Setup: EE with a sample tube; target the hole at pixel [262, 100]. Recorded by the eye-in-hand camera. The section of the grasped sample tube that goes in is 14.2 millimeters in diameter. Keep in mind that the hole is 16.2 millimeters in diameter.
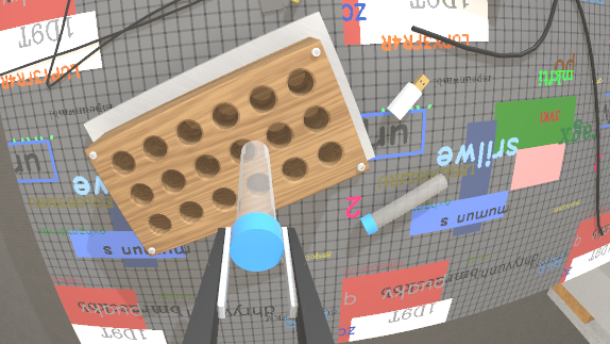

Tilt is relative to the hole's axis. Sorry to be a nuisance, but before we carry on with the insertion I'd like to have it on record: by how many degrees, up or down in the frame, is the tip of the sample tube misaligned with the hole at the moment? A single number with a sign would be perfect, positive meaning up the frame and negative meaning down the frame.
+2°
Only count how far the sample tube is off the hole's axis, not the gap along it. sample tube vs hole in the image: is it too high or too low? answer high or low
low
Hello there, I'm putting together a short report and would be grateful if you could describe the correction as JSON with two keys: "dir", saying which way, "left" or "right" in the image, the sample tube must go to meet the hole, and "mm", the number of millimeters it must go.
{"dir": "right", "mm": 5.5}
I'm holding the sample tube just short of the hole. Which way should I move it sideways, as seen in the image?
Right.
